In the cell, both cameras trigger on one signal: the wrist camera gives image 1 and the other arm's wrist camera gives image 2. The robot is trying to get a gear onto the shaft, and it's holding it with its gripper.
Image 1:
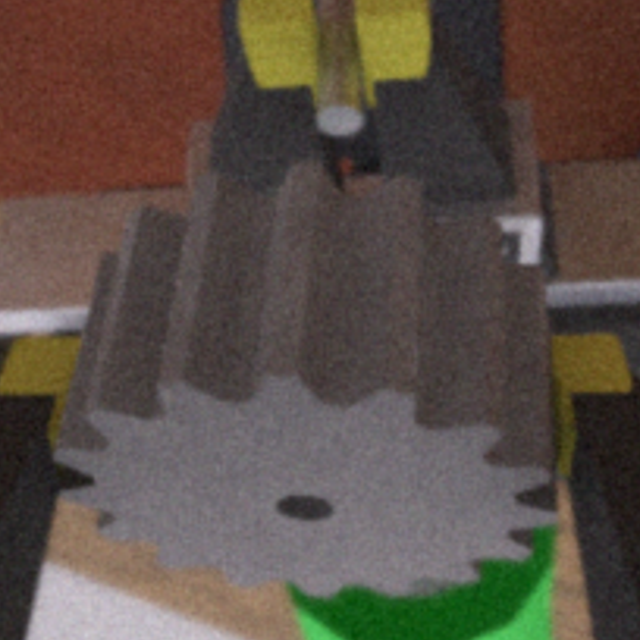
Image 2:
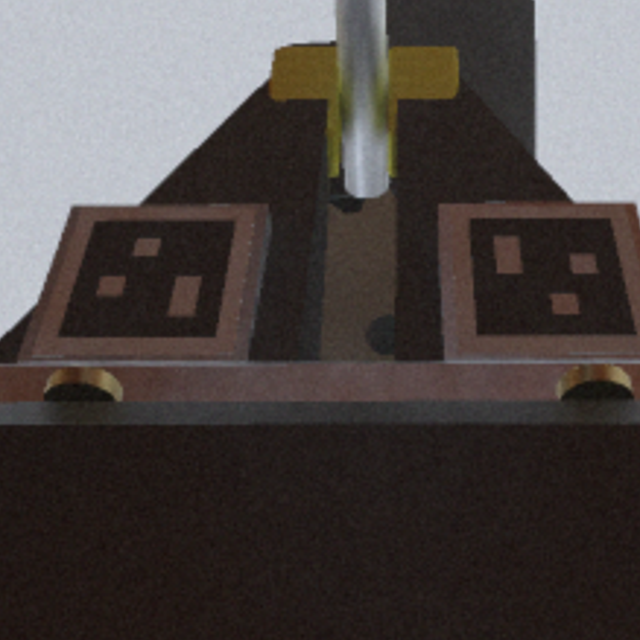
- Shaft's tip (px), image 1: (339, 121)
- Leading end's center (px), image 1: (323, 317)
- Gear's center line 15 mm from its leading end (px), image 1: (311, 438)
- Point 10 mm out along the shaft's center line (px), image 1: (339, 193)
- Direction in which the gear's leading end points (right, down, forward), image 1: [0.07, -0.84, 0.53]
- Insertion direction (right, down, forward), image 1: [0.00, -0.90, 0.44]
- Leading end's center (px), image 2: (388, 334)
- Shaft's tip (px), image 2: (367, 182)
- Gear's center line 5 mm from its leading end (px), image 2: (391, 354)
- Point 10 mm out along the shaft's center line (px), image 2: (369, 240)
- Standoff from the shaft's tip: 23.2 mm
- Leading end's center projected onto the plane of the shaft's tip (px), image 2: (385, 208)
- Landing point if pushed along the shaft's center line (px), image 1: (325, 144)
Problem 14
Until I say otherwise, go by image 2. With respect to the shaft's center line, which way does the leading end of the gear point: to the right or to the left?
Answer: Left
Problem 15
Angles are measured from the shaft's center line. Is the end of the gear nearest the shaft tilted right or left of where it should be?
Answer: left
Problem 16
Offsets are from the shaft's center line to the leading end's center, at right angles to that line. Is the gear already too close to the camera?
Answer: Yes
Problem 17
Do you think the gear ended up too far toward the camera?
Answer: Yes
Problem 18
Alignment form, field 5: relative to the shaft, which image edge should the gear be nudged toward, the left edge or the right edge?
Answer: Left edge
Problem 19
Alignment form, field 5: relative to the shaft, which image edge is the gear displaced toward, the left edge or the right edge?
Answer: Right edge
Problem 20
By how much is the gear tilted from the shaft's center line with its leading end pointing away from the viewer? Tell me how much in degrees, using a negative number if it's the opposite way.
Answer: -6
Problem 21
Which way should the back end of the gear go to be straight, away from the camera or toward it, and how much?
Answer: Toward the camera, 6 degrees.
